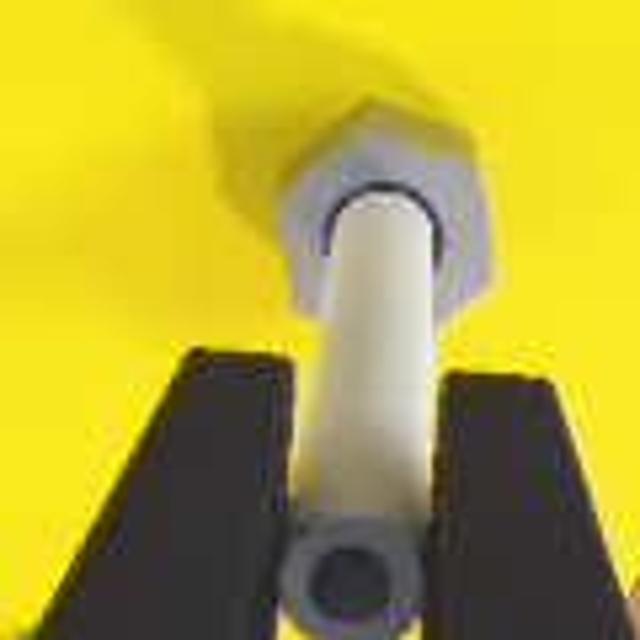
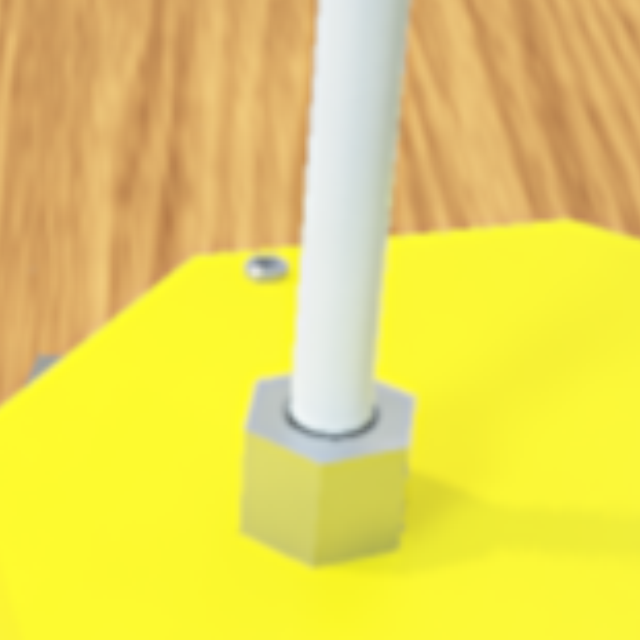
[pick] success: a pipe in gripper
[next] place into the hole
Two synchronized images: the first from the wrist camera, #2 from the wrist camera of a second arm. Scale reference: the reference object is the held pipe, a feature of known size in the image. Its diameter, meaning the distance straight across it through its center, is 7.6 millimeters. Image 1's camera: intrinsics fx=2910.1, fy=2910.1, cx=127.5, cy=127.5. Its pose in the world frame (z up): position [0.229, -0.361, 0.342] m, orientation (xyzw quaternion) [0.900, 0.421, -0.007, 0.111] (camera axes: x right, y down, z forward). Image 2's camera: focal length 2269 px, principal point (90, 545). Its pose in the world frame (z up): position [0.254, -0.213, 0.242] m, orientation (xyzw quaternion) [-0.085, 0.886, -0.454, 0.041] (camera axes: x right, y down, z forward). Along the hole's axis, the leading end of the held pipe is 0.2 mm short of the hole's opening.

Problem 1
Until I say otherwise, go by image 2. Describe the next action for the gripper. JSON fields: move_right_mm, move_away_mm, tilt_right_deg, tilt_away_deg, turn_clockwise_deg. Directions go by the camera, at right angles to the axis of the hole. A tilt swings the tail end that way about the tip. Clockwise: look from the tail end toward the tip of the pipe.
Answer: {"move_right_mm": -0.1, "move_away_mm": 0.1, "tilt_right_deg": 0, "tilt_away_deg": 0, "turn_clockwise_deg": 0}
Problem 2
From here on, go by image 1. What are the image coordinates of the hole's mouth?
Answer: (382, 240)
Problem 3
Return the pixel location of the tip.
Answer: (382, 239)
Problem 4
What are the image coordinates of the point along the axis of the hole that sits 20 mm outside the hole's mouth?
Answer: (376, 307)
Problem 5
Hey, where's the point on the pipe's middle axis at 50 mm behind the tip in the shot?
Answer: (365, 433)
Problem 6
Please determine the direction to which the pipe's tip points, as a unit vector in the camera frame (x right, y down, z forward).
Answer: [0.11, -0.19, 0.98]
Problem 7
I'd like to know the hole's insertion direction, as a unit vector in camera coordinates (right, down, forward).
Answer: [0.11, -0.19, 0.98]
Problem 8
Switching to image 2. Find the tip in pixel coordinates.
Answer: (331, 411)
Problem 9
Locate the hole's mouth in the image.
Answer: (331, 412)
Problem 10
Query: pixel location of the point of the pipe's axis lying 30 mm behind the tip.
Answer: (355, 121)
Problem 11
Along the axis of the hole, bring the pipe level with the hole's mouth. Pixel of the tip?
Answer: (331, 412)
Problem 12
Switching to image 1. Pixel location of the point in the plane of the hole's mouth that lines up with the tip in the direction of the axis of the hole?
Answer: (383, 239)
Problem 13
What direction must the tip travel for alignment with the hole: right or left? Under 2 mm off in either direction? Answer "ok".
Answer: ok
